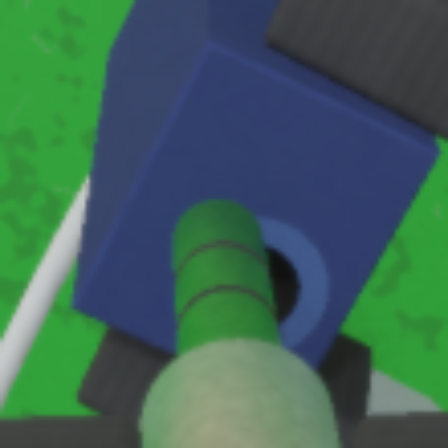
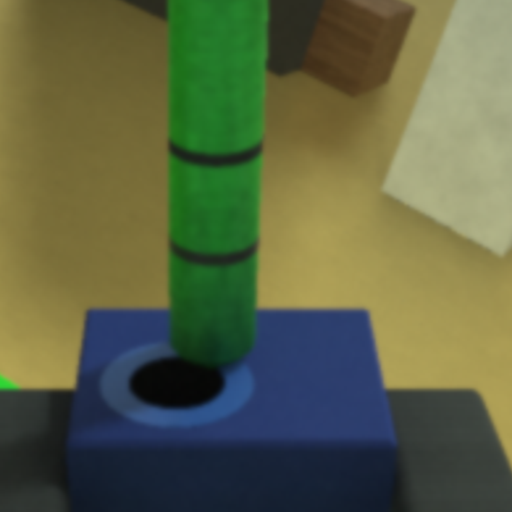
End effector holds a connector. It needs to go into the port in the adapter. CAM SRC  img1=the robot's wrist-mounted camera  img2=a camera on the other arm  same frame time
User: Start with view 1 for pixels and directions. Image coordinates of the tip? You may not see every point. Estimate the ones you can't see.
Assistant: [217, 236]
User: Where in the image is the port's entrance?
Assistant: [251, 288]
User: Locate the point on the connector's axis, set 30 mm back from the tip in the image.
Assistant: [237, 427]
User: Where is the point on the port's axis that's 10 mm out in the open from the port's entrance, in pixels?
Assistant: [255, 345]
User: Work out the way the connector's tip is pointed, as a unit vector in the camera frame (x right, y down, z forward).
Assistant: [-0.03, -0.46, 0.89]
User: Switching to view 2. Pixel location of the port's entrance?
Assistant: [176, 382]
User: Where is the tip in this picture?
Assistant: [211, 350]
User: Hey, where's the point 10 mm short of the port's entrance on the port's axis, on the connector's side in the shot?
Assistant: [175, 259]
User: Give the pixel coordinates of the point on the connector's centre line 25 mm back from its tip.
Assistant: [217, 28]
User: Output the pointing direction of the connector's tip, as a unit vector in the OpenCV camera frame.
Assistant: [-0.01, 0.79, 0.61]
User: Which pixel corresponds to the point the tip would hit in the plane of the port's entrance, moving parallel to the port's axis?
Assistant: [211, 352]
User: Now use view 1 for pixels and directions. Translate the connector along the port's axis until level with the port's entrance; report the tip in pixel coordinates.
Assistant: [217, 235]
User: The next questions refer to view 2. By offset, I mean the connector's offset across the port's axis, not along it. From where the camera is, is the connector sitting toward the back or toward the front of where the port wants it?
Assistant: back
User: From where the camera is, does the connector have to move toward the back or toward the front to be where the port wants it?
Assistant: front
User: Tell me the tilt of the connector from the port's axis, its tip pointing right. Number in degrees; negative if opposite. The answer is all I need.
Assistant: -1
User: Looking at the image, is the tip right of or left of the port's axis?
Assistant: Right
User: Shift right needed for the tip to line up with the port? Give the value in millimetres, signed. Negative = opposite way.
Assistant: -3
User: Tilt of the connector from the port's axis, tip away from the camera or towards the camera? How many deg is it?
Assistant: Away, 2 deg
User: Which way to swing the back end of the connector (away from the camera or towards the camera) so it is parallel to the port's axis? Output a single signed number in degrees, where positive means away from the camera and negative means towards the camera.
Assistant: 2
